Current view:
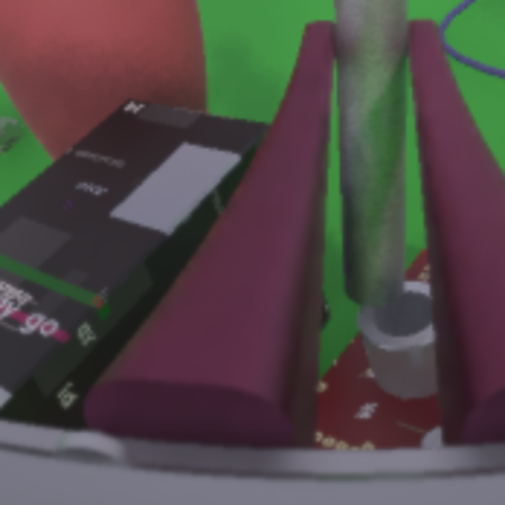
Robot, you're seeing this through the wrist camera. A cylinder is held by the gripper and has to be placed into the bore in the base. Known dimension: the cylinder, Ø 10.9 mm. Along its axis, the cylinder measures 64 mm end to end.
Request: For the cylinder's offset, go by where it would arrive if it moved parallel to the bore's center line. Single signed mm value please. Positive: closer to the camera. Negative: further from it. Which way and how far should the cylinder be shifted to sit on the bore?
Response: 6.5
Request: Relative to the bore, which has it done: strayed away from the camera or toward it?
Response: away
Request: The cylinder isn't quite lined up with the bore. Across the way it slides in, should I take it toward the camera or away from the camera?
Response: toward
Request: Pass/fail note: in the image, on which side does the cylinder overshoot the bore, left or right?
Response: Left
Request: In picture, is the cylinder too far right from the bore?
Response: No
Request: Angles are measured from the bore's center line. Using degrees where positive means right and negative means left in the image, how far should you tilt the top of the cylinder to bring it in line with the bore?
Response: -10°
